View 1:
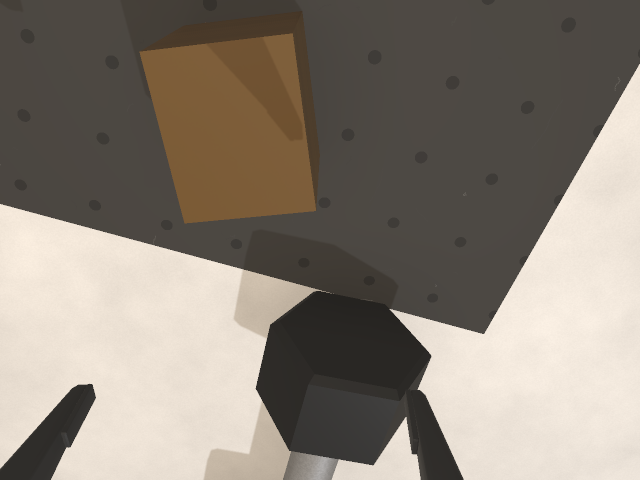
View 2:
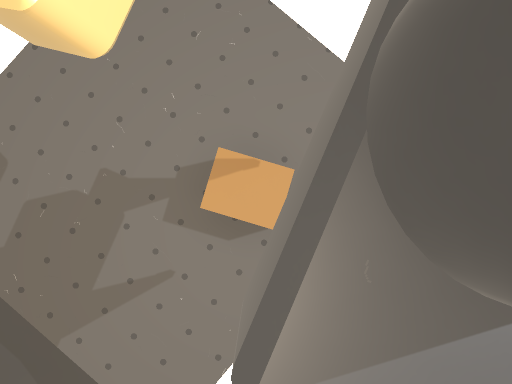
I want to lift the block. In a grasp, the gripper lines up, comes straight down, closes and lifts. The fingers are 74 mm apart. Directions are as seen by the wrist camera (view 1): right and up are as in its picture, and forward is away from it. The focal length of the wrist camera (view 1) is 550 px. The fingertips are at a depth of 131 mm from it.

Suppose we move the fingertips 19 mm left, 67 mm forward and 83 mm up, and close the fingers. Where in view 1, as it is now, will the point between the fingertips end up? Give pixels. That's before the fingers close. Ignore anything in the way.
[221, 110]

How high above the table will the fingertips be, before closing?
27 mm

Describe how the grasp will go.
It's held firmly, and lifts cleanly.

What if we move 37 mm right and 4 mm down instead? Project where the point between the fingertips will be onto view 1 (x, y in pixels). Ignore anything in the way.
[404, 408]

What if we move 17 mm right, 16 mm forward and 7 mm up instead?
[321, 349]

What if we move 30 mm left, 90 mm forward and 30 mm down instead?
[203, 405]

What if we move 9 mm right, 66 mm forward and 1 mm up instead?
[299, 337]
